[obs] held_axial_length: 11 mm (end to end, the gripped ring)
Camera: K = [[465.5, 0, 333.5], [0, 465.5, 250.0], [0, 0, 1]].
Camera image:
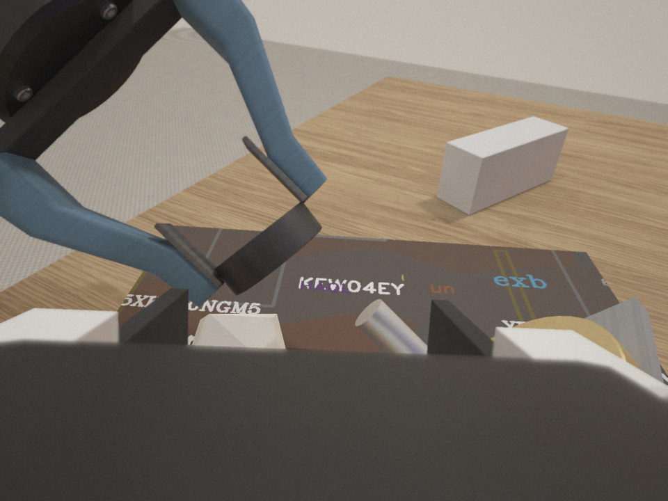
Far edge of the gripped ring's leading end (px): (278, 257)

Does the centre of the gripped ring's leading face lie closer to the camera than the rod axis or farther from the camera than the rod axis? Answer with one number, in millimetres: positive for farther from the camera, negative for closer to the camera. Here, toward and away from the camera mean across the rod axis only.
-4.3

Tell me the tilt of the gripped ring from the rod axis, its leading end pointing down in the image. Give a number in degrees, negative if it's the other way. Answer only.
7

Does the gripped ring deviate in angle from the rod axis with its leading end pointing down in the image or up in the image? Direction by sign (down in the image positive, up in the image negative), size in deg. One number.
7
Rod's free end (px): (368, 312)
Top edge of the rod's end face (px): (380, 299)
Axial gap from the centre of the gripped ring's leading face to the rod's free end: 35.4 mm
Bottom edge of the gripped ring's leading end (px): (236, 295)
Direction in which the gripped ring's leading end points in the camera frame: [0.61, 0.78, 0.13]
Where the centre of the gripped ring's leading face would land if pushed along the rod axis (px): (353, 332)
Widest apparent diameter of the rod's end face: 36 px
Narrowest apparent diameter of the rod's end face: 10 px
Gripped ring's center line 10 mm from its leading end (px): (260, 237)
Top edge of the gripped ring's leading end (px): (322, 227)
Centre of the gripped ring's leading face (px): (279, 260)
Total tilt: 7 degrees
